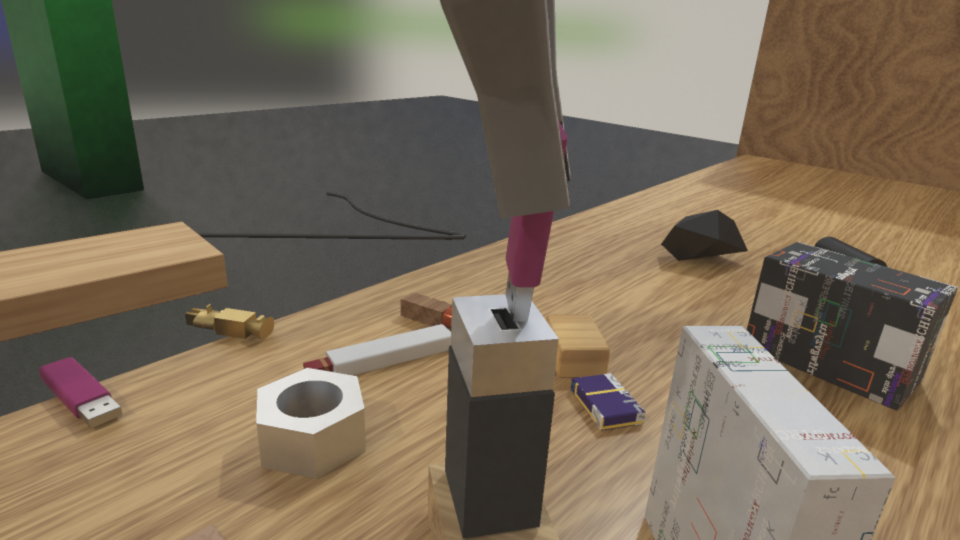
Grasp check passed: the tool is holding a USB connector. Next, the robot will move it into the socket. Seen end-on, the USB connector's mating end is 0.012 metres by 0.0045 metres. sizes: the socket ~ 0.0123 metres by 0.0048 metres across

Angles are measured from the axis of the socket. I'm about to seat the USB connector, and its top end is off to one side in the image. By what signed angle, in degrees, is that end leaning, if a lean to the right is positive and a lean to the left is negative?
4°

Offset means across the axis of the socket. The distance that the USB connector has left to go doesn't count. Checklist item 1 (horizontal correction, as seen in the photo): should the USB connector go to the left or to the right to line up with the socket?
Left

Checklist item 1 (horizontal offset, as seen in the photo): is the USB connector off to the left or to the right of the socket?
Right

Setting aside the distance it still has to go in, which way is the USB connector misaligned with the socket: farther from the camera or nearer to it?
Farther

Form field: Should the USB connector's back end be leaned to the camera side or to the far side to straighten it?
The back end should be leaned 13° to the far side.

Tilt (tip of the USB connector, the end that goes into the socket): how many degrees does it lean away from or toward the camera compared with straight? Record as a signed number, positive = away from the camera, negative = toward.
13°

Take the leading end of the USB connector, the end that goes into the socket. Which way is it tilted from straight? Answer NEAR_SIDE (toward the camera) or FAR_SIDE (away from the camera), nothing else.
FAR_SIDE

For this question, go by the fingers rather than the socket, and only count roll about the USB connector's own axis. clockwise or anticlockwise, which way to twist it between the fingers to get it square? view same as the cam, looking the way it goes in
clockwise

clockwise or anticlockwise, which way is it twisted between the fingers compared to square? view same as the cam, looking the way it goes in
anticlockwise

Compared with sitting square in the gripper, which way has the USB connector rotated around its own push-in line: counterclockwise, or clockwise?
It has rotated counterclockwise, by 17 degrees.

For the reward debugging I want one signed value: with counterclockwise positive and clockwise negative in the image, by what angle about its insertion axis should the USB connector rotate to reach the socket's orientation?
6°
